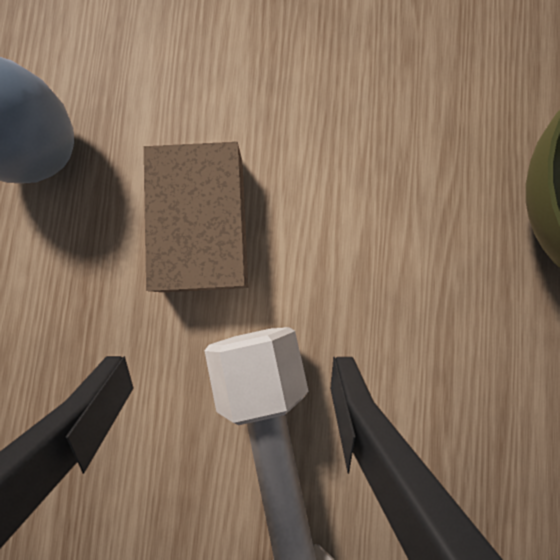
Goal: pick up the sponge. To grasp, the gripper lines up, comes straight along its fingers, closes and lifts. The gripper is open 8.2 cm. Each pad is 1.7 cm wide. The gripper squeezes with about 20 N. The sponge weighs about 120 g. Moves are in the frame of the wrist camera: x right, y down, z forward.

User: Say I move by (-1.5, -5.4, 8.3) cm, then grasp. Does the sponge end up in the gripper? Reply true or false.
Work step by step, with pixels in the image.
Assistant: Open fingertips: (168, 256) and (288, 256)
Their height above the table: 1.1 cm
Way in: a finger hits the sponge at (154, 281).
Answer: false

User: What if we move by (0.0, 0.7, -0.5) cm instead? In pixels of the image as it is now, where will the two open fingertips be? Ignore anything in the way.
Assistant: (122, 394) and (332, 394)

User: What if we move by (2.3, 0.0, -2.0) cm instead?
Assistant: (167, 391) and (409, 391)
